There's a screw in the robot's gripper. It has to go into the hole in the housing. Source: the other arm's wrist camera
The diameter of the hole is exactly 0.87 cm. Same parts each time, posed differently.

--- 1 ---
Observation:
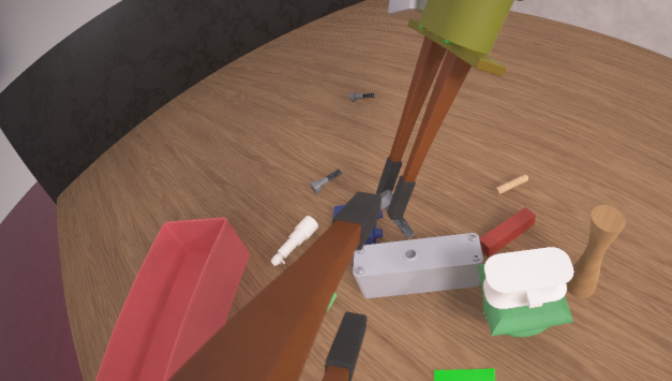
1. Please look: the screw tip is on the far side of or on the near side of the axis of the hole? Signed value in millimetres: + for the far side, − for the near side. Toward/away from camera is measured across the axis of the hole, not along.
0.9
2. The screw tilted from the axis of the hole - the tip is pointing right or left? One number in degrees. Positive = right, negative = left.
23
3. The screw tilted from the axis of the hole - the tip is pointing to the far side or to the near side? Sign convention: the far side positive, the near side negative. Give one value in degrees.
-26
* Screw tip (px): (410, 235)
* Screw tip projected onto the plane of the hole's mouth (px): (413, 252)

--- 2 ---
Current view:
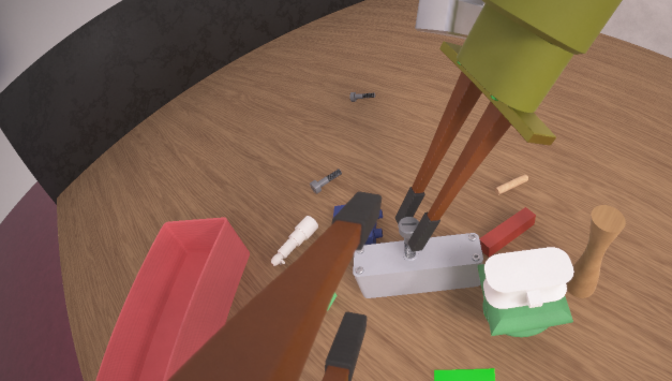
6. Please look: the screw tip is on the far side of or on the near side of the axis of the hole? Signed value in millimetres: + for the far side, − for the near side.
-3.1
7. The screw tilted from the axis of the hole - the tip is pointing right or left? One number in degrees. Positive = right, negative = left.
-6
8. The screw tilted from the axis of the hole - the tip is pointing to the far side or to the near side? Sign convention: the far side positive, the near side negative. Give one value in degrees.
5
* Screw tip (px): (409, 253)
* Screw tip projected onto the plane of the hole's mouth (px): (410, 257)

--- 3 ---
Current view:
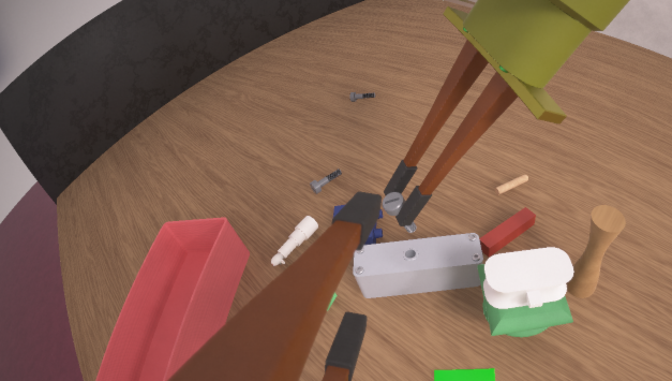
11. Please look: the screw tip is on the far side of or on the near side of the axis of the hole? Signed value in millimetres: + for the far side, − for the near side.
1.3
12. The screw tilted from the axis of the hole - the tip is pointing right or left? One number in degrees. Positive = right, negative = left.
15
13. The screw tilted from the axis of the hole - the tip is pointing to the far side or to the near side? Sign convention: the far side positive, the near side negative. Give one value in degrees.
8
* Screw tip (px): (411, 228)
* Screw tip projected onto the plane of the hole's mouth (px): (416, 251)
